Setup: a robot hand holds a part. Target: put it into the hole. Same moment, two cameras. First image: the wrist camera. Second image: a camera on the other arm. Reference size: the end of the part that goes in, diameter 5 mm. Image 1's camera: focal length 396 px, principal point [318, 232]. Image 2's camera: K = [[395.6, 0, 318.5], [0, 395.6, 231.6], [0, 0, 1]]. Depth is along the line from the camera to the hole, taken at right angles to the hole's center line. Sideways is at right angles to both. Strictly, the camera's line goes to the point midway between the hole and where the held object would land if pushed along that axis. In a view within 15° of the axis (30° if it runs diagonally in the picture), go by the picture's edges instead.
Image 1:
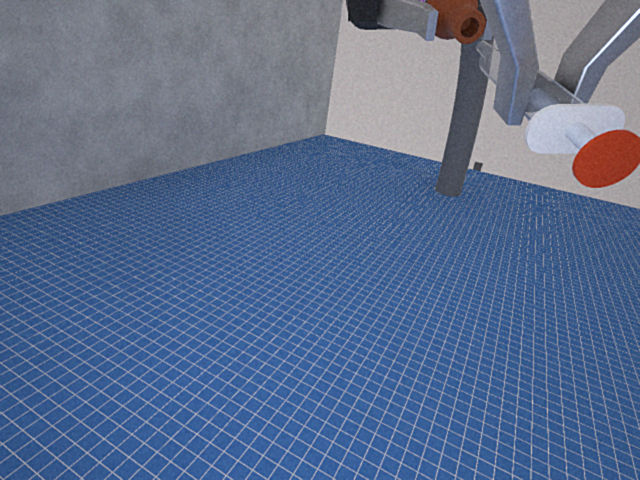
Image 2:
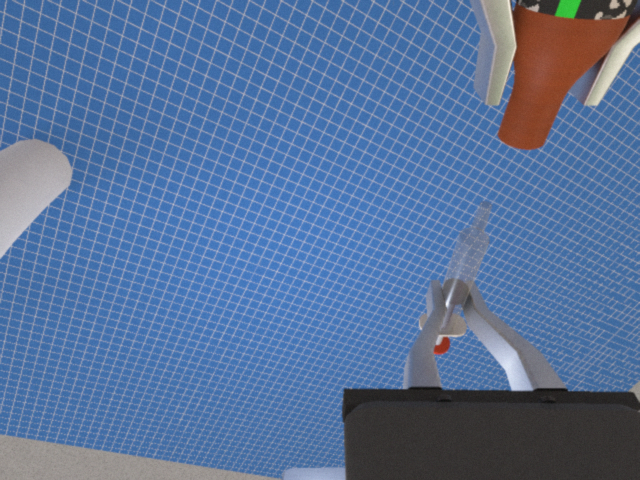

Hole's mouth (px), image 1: [469, 27]
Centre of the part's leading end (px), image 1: [481, 46]
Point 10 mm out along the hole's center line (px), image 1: [476, 33]
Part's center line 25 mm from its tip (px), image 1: [504, 66]
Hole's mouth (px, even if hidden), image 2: [520, 138]
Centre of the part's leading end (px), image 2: [486, 204]
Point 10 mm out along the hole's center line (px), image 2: [509, 166]
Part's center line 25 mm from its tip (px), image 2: [468, 253]
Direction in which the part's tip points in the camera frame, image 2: [0.00, -0.73, -0.68]
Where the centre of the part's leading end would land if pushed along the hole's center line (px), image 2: [510, 137]
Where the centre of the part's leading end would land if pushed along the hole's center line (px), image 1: [463, 29]
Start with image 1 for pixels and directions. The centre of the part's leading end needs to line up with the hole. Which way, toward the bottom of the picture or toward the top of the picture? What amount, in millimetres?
1 mm up
